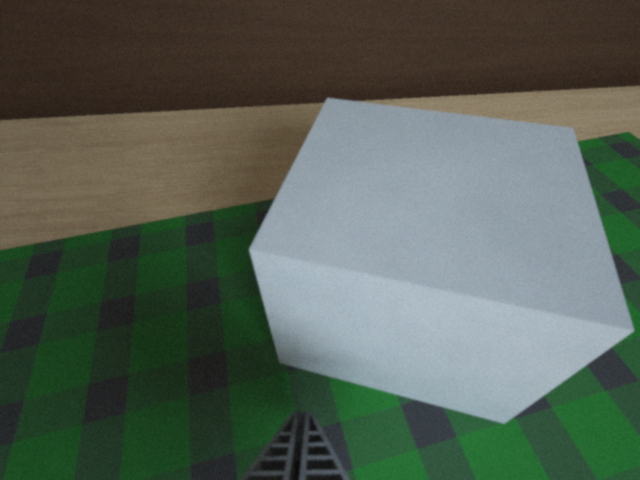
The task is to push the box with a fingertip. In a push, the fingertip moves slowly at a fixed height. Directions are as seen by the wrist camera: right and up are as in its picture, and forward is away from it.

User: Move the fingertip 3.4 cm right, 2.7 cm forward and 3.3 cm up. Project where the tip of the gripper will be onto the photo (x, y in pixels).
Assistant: [374, 331]

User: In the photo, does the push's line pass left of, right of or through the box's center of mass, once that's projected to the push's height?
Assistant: Through it

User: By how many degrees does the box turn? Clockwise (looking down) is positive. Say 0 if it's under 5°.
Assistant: 0

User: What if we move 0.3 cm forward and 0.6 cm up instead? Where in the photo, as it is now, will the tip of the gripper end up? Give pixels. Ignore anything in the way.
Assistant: [303, 409]

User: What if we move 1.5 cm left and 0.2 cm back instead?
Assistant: [265, 429]

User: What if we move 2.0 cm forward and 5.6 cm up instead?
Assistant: [304, 287]

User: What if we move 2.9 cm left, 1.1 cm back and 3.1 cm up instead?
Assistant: [228, 360]

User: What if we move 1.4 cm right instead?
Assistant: [335, 426]
